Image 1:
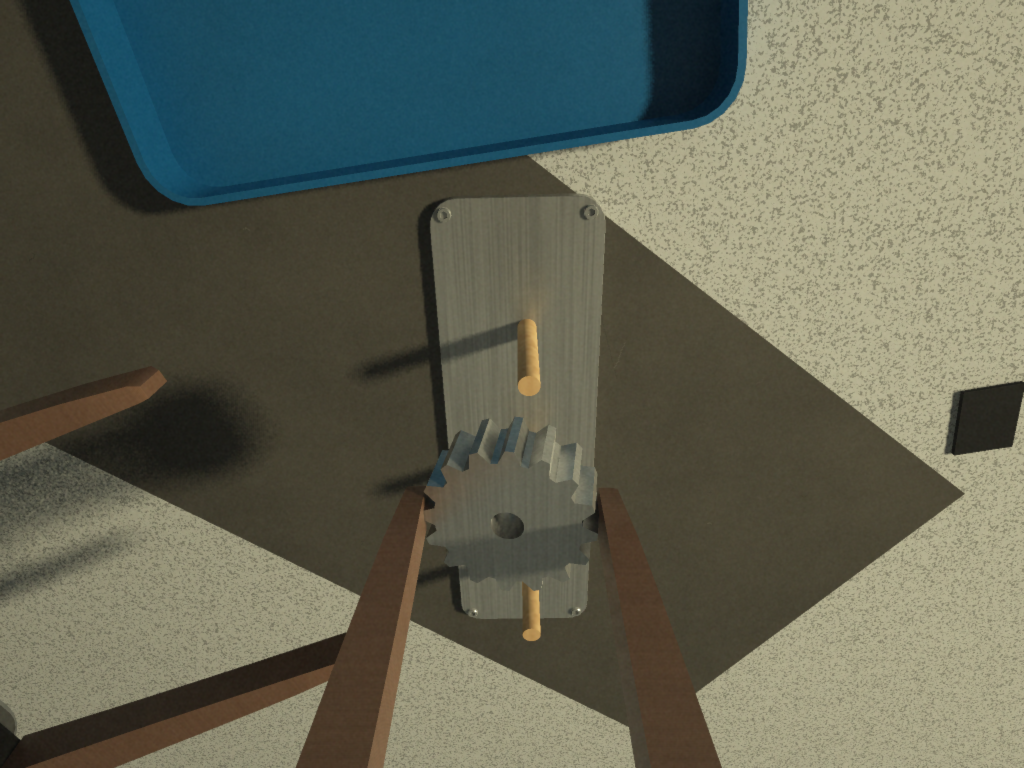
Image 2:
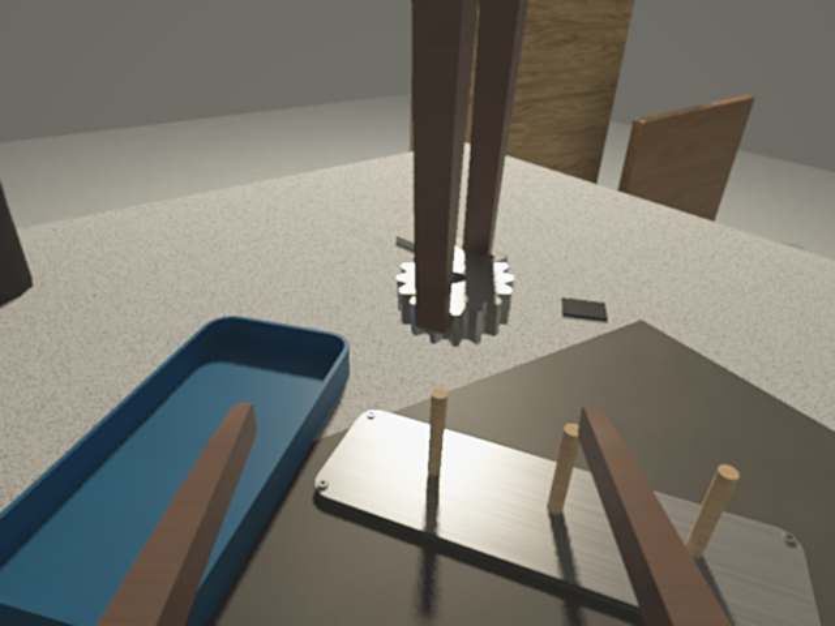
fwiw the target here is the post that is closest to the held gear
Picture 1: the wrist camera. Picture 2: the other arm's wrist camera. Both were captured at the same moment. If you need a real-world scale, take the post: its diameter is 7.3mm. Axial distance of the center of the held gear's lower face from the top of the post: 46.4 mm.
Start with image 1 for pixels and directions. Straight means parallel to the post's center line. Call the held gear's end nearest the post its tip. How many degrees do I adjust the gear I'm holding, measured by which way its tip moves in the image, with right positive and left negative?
-9°
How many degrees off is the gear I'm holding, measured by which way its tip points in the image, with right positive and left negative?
9°
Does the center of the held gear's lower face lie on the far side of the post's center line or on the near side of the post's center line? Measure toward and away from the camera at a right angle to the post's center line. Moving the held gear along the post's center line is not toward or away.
far side
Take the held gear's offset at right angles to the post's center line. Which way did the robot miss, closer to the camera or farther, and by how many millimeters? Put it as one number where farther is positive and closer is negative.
+4.7 mm
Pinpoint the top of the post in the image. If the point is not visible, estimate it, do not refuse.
(529, 386)
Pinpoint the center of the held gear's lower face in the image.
(516, 487)
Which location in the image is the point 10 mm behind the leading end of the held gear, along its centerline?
(510, 512)
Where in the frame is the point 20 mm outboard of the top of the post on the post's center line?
(530, 418)
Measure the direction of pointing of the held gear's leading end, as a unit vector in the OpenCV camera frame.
[0.15, -0.47, 0.87]
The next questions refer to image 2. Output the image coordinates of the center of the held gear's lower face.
(454, 309)
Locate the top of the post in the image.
(439, 393)
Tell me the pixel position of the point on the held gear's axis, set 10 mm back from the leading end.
(454, 288)
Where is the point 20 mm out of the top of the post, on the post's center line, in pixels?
(442, 355)
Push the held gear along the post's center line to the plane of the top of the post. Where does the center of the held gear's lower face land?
(446, 401)
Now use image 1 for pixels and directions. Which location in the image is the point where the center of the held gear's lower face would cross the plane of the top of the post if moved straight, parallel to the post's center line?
(516, 399)
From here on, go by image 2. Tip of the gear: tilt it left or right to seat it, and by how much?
Left by 2°
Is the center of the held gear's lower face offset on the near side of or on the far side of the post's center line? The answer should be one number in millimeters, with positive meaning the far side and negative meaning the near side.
-5.4
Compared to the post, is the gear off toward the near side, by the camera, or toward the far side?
Toward the near side, 5.4 mm.
